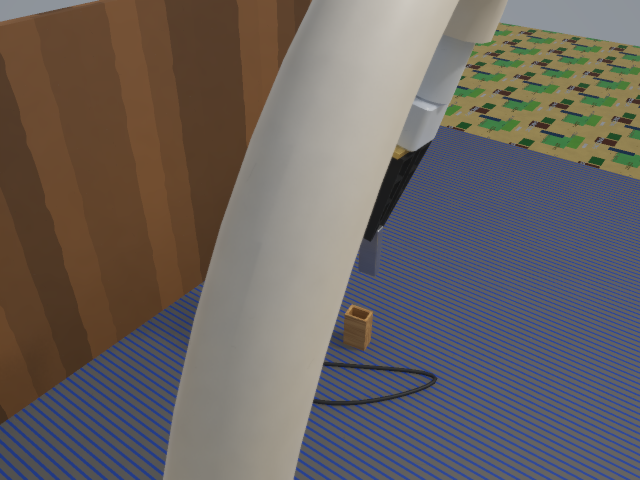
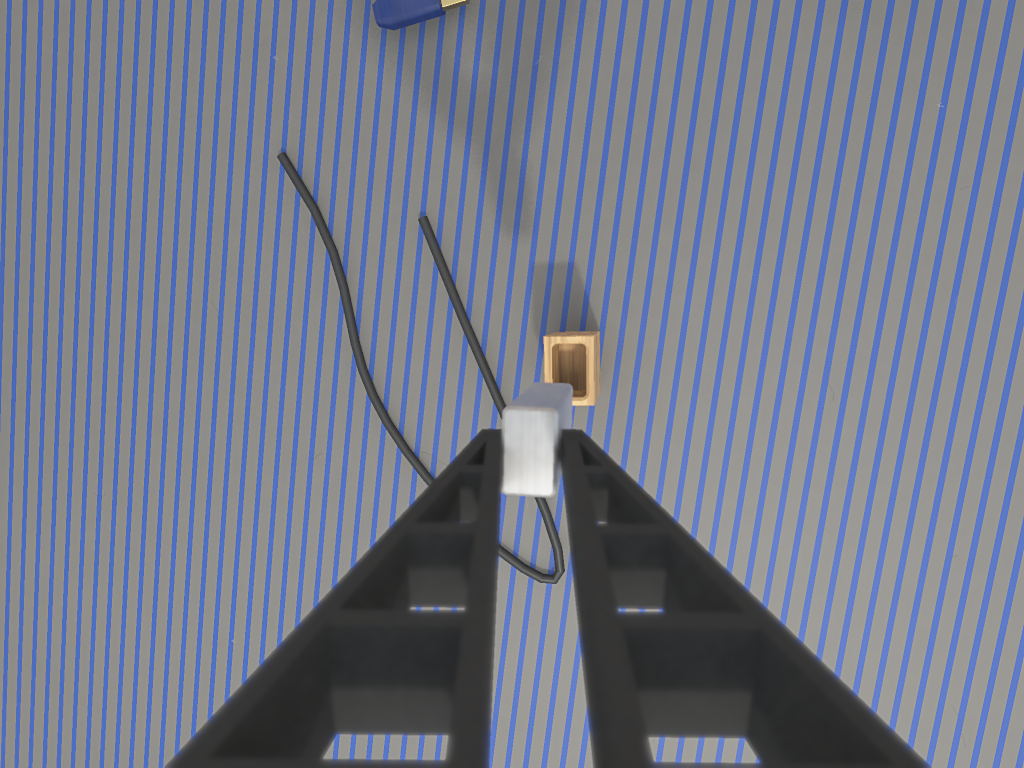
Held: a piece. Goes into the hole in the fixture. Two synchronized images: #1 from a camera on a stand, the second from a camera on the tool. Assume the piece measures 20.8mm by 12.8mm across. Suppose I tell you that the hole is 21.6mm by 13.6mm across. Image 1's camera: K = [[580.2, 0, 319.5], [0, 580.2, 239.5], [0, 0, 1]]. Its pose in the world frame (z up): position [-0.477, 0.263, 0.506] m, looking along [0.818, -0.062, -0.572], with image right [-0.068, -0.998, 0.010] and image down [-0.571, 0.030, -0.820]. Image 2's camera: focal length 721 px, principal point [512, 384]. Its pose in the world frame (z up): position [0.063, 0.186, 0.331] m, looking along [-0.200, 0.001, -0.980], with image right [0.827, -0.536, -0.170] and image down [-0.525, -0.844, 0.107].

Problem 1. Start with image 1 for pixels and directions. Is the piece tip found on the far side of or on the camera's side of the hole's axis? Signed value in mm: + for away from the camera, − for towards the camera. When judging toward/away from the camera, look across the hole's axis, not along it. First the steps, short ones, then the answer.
Tip at [368, 271], hole at [358, 312]
Gap along the axis ≈ 64.2 mm
Pushed straight in, it lands at [365, 314]
Its miss has a component of 1.6 px towards the camera
Scale that way ≈ 0.58 px/mm
Offset = 1.6 / 0.58 = 2.8 mm
Answer: -2.8

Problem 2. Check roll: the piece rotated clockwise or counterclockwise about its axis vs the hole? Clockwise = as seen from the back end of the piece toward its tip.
Clockwise

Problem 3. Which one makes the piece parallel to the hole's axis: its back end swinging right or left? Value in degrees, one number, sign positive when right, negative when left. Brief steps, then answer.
Tip at [368, 271]
30 mm back along its center line: [370, 248]
If it were straight, that would be at [370, 249]
The difference has a component of 0.1 px right
At about 0.93 px/mm, that's 0.1 / 0.93 = 0.1 mm
Its back end leans asin(0.1 / 30) = 0° that way
Answer: 0

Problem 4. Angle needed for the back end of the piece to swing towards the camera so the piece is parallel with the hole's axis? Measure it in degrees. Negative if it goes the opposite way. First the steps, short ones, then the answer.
If it were straight, the piece would be seen about 52° from end-on
It's seen about 54° from end-on
Its back end leans 54 - 52 = 2° away from the camera, so its tip points towards the camera
Answer: 2

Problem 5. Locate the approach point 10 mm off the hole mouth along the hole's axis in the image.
[359, 306]

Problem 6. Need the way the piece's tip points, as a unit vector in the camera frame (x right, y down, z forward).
[-0.02, 0.84, 0.55]

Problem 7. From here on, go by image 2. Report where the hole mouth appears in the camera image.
[568, 370]

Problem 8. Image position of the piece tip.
[551, 416]

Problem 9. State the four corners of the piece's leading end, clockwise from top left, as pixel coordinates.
[533, 384], [570, 385], [568, 447], [532, 445]

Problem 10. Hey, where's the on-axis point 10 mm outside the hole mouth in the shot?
[566, 373]

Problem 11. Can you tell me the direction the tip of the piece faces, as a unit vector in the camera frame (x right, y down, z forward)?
[0.14, -0.10, 0.99]

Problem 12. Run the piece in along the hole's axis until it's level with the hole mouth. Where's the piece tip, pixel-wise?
[570, 391]

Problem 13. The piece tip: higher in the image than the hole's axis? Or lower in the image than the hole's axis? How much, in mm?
Lower, 8.2 mm

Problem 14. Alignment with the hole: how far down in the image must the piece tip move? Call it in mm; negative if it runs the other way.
-8.2

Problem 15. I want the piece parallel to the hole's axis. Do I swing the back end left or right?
Left
